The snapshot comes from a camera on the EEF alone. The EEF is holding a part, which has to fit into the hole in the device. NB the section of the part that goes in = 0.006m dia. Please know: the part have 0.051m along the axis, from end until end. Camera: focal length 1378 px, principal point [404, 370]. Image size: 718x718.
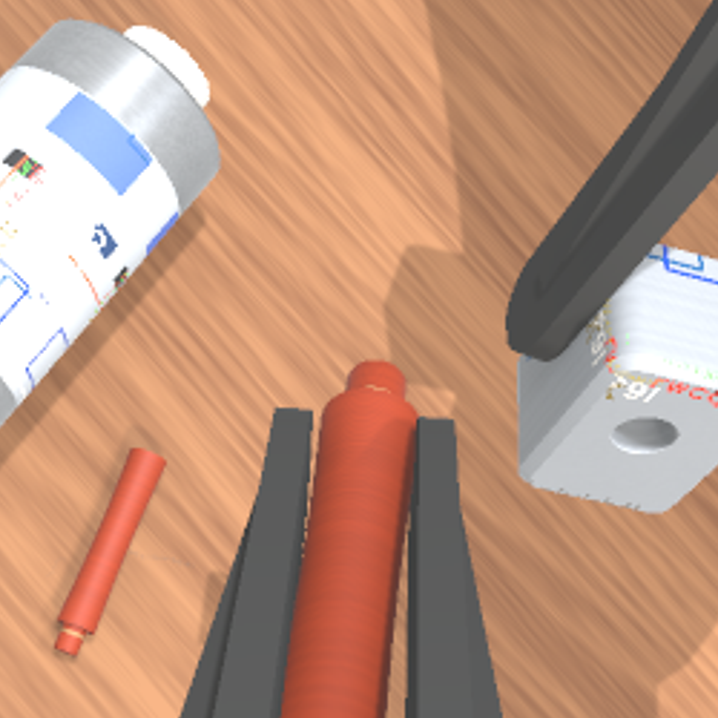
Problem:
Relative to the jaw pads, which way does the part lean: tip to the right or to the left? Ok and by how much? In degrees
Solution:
Right, 3°

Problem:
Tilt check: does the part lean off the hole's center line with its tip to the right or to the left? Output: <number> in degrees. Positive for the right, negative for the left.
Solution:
2

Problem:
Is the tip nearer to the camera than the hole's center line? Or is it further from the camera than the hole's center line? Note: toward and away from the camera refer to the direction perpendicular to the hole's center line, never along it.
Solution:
Nearer

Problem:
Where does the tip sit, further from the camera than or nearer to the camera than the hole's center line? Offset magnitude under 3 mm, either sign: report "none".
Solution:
Nearer

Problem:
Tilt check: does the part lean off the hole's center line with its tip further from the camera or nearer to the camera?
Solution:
Further

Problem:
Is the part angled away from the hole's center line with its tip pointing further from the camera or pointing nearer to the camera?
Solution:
Further

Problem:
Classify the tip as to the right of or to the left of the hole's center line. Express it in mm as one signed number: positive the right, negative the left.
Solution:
-27.2

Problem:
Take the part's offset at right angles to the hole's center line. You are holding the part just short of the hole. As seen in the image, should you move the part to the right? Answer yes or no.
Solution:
Yes
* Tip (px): [377, 380]
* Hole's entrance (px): [644, 435]
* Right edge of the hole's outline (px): [677, 435]
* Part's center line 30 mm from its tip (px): [342, 628]
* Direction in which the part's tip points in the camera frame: [0.08, -0.68, 0.73]

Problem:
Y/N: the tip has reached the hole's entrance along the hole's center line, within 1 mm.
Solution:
Yes
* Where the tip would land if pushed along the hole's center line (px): [377, 374]
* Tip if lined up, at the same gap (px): [645, 441]
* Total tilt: 12°
